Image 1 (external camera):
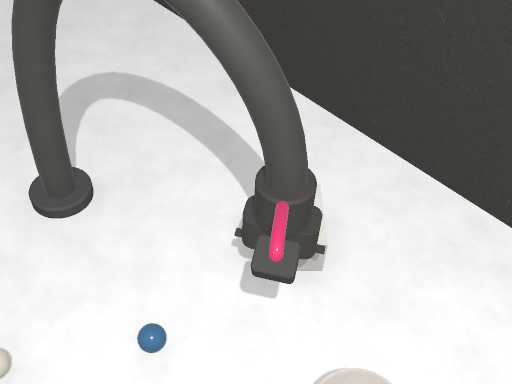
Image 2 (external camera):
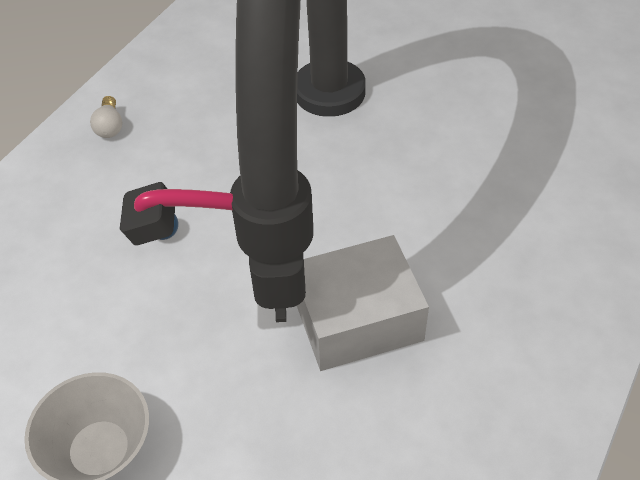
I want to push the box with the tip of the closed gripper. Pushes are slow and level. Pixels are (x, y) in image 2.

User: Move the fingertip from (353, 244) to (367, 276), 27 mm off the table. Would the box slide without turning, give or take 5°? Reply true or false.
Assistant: false
